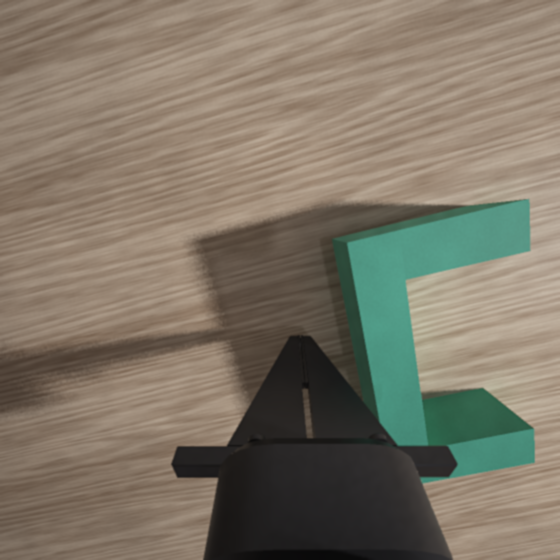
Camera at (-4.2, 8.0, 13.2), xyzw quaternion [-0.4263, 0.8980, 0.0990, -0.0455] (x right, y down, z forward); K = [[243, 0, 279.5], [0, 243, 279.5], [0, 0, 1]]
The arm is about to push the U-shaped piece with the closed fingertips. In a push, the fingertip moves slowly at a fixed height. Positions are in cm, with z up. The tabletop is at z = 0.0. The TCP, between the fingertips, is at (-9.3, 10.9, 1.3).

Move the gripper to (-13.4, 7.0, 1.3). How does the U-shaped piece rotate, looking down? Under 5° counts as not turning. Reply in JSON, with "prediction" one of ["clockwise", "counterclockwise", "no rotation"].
{"prediction": "no rotation"}

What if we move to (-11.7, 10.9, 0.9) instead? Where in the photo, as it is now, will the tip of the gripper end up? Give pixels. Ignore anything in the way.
(325, 364)

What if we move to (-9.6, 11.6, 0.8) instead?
(291, 345)

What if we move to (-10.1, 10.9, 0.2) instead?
(306, 338)

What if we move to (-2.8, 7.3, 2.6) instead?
(273, 186)

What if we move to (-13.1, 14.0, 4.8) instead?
(303, 479)
